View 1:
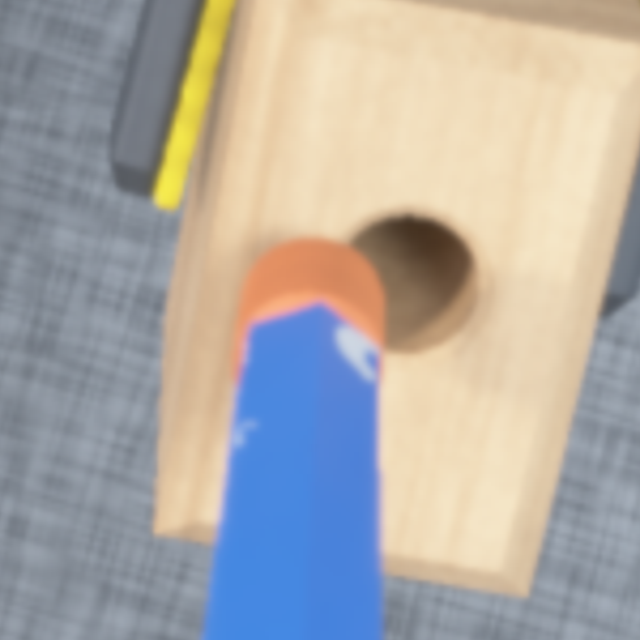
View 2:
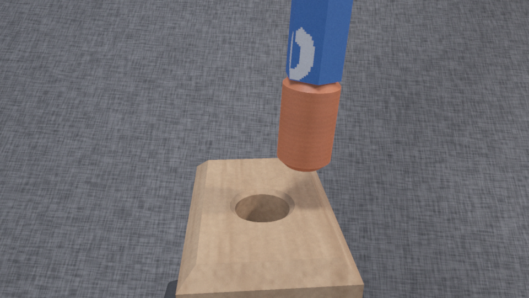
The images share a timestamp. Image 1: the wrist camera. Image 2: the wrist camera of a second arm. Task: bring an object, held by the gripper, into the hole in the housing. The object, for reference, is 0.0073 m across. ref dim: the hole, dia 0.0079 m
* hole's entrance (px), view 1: (407,289)
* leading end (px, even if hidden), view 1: (312,300)
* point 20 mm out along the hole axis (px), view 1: (428,429)
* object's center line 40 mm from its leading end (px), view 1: (293,590)
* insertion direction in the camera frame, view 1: [-0.01, -0.42, 0.91]
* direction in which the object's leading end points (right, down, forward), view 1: [0.04, -0.37, 0.93]
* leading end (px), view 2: (302,162)
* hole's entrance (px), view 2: (262,203)
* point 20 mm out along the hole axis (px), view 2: (262,65)
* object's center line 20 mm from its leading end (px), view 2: (320,8)
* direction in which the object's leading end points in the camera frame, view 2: [-0.06, 0.90, 0.44]
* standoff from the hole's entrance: 7 mm
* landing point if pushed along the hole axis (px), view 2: (300,205)
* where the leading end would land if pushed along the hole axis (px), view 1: (309,256)
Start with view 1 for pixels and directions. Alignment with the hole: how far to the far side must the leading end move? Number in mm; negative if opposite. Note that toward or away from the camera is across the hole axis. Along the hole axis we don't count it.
+2
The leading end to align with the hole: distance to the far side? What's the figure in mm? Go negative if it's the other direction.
+2
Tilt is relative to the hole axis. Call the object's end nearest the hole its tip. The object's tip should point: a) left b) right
a
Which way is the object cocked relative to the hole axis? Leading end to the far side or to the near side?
far side
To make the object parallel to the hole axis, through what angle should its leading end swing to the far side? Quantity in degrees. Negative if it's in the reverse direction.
-3
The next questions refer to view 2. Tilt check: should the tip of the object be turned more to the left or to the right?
right
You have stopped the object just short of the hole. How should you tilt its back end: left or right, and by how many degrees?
Left, 3°
